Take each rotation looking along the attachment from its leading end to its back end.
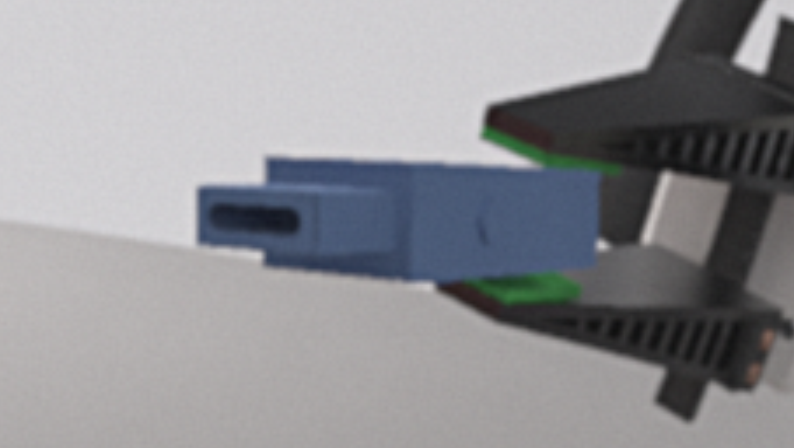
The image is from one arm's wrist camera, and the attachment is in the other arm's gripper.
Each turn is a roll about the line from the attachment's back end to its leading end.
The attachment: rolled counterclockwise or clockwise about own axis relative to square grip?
Counterclockwise
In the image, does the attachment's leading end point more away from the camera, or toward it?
Toward
